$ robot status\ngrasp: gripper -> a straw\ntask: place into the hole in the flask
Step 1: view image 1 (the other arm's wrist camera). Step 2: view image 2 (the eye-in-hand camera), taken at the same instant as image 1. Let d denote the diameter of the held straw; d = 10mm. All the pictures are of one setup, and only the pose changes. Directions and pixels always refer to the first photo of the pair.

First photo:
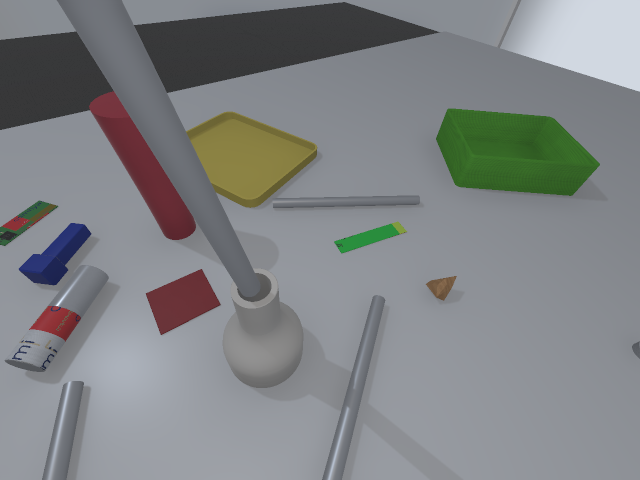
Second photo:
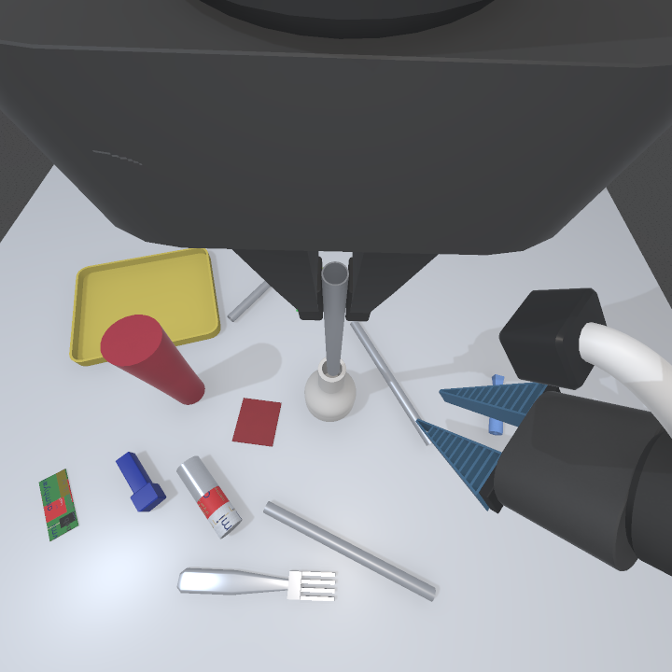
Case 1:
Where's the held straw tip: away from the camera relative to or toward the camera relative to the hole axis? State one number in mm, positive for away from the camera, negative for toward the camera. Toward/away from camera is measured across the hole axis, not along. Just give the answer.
-1.8
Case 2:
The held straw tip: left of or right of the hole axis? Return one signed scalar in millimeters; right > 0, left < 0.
-2.0

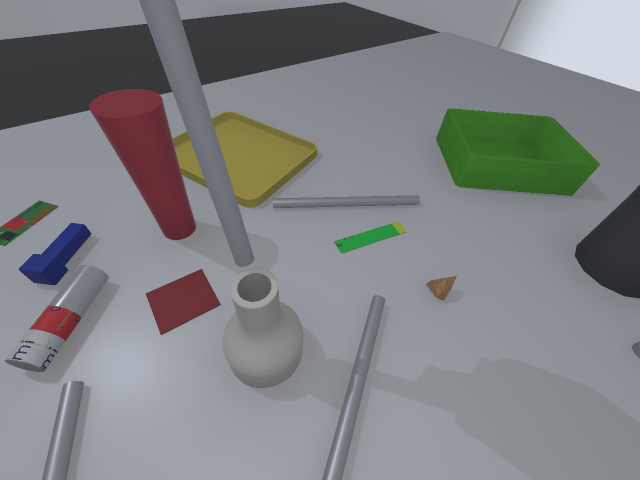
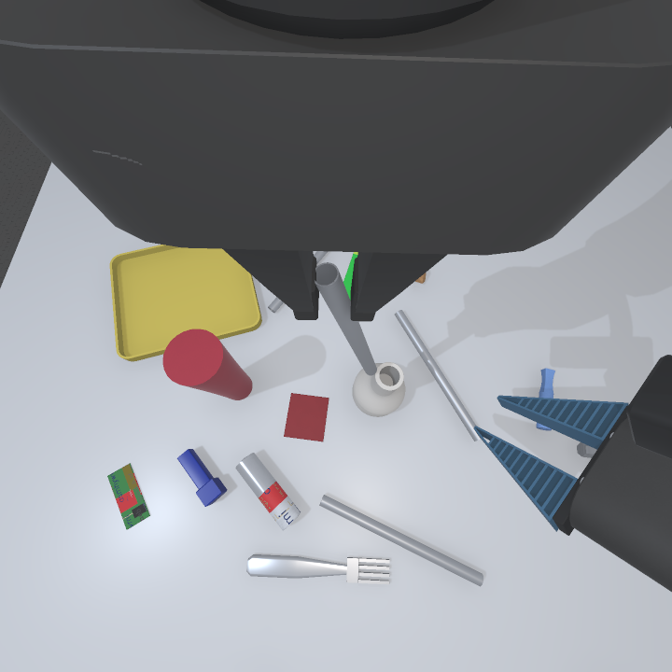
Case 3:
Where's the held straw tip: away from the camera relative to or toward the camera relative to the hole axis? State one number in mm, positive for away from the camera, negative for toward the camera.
16.0
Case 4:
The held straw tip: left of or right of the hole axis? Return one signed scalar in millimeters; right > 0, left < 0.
-2.1

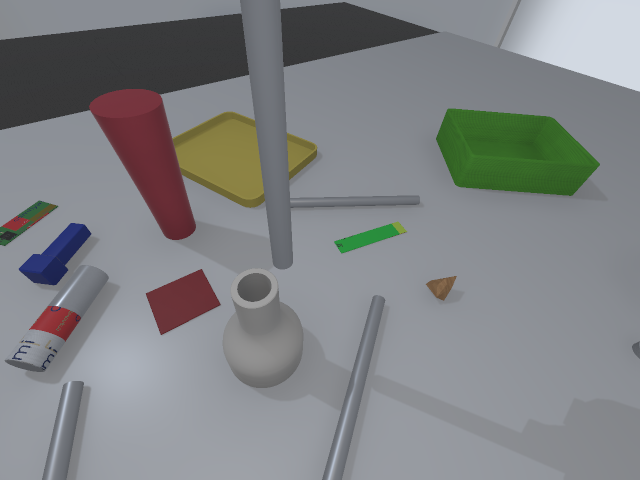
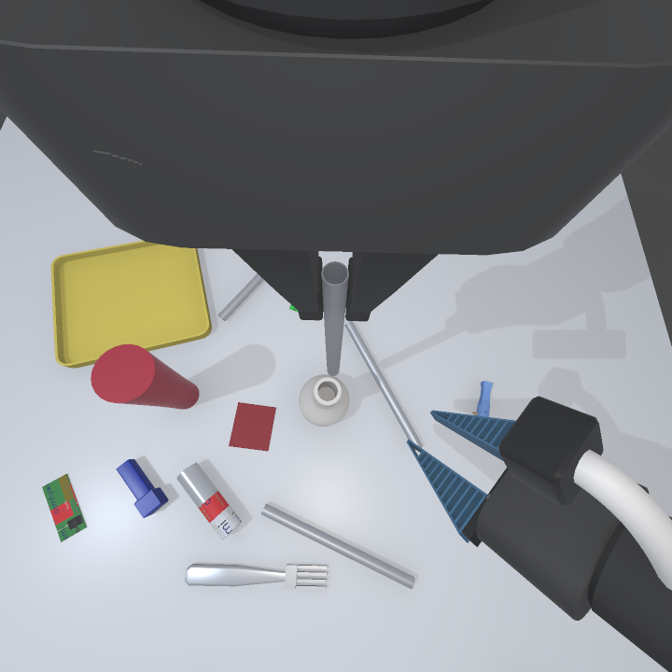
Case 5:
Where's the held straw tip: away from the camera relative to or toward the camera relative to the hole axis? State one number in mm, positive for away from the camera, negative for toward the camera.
4.6
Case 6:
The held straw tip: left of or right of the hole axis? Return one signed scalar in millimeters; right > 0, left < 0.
15.2
